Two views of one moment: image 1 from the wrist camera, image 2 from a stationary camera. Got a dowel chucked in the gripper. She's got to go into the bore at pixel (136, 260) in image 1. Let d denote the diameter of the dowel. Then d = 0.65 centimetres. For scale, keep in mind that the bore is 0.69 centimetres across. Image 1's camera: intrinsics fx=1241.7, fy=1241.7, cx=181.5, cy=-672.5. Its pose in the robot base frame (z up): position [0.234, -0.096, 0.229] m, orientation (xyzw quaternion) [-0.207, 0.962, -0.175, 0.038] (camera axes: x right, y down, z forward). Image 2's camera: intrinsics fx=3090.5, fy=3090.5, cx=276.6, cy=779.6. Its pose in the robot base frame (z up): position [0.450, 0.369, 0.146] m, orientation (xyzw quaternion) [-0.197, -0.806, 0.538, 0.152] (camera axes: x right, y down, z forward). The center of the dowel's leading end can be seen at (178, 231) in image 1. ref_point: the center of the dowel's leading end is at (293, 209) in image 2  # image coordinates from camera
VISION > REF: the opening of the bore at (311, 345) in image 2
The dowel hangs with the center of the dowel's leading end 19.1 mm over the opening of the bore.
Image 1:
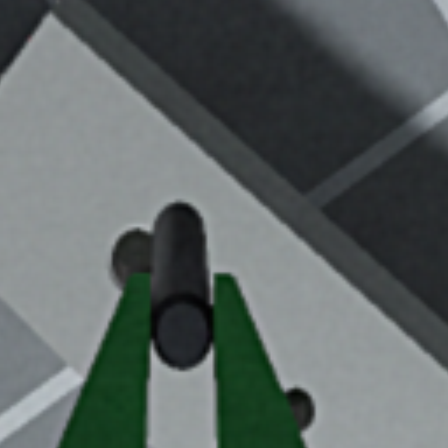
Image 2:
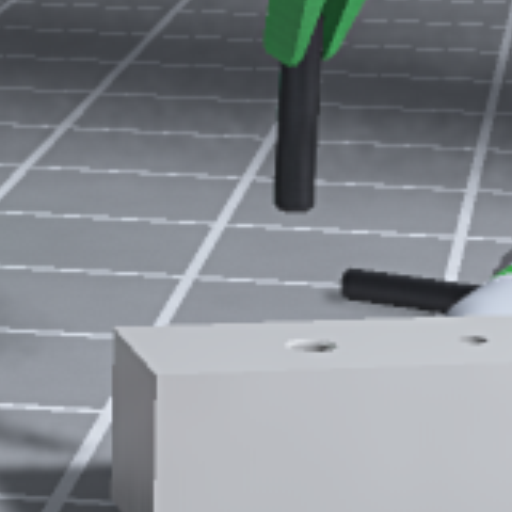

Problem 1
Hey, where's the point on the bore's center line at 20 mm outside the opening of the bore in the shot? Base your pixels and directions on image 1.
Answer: (131, 318)

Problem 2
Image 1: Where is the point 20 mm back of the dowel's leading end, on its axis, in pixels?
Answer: (181, 292)

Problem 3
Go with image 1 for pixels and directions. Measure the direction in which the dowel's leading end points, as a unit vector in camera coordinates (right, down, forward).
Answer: [-0.01, 0.35, 0.94]

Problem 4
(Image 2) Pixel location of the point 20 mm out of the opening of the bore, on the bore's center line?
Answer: (316, 217)

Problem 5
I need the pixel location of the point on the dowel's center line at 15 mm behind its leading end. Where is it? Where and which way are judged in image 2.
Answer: (298, 113)

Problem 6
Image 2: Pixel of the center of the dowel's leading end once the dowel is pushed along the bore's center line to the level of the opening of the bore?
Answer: (289, 329)

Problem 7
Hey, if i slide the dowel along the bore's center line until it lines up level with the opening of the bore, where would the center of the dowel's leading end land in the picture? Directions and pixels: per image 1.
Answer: (179, 185)

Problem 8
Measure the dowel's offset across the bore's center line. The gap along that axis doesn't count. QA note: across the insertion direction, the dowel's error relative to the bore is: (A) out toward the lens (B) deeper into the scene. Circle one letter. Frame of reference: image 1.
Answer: A

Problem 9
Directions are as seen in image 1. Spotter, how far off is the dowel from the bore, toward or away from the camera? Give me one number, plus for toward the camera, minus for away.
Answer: +8.8 mm

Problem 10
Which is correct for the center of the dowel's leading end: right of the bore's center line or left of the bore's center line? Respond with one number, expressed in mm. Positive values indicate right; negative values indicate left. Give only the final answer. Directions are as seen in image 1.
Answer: 5.2
